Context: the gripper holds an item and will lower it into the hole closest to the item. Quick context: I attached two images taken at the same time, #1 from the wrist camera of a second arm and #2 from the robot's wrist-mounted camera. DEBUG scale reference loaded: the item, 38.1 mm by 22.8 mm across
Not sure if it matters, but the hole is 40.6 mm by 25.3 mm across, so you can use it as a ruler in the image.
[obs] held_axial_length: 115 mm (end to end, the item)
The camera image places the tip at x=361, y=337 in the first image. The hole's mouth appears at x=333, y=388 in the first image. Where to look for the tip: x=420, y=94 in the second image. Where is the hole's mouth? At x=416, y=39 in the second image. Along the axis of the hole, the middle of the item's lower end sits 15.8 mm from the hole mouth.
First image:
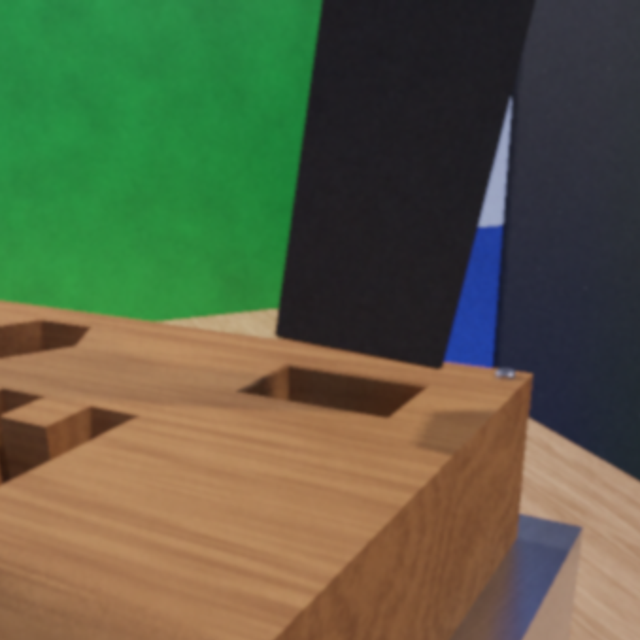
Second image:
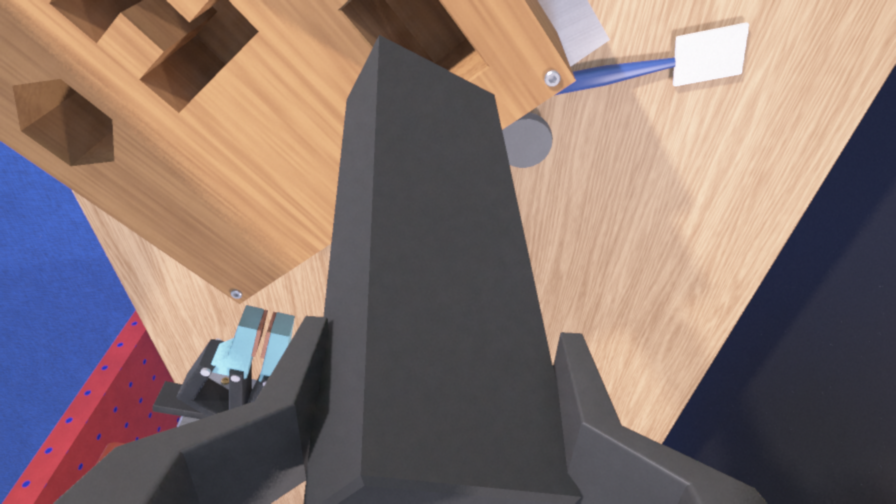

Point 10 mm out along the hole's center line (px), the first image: x=332, y=350
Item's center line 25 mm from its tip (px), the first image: x=382, y=232
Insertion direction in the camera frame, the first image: [0.02, 0.92, 0.40]
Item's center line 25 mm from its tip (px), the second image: x=423, y=148
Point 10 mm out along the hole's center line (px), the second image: x=413, y=50
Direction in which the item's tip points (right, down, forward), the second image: [-0.07, -0.77, 0.63]
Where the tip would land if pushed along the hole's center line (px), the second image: x=424, y=74
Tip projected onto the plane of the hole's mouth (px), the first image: x=361, y=400

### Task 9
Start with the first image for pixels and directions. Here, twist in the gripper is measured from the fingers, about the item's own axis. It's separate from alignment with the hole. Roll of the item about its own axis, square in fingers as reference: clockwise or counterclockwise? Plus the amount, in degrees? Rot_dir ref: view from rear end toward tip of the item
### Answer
29° clockwise

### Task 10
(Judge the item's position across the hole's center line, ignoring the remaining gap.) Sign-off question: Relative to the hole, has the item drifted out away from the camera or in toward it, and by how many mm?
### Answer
In toward the camera, 9.0 mm

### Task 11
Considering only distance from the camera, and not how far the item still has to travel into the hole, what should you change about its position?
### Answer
Move it farther from the camera

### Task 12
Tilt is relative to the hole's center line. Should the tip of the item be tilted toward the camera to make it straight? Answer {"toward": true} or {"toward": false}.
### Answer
{"toward": true}

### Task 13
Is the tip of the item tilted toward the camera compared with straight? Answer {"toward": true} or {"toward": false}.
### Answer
{"toward": false}

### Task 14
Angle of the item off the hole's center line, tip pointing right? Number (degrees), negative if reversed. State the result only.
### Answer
-10

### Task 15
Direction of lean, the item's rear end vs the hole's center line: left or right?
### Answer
Right

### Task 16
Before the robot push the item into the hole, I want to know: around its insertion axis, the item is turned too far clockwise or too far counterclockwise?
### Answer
Too far counterclockwise
